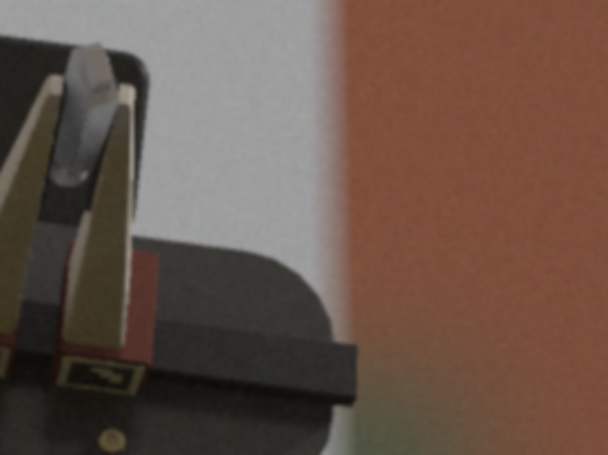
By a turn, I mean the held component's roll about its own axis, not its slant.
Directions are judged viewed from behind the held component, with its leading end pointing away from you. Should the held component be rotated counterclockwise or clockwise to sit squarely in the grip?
Counterclockwise
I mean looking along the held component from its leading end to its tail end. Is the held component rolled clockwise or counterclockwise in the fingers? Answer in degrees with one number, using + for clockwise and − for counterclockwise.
-24
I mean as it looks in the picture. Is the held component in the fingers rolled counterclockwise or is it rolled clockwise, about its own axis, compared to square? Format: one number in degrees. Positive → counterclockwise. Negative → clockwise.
24
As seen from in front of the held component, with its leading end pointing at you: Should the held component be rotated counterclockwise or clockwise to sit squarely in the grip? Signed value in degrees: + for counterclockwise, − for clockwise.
-24
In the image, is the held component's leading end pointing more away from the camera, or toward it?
Toward
